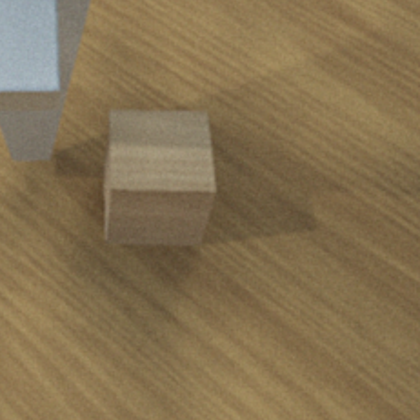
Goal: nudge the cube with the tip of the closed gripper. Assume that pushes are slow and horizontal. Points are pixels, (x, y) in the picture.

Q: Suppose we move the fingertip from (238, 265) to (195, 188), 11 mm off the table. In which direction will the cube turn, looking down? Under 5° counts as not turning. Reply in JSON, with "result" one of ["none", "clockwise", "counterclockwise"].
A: {"result": "counterclockwise"}

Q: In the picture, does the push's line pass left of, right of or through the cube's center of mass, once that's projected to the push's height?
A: Right of it
